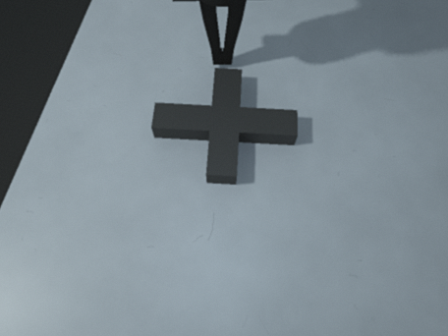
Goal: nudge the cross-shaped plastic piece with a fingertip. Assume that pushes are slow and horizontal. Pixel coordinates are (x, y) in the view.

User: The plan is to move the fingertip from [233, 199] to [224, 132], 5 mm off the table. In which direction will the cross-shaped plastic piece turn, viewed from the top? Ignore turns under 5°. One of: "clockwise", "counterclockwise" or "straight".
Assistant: straight
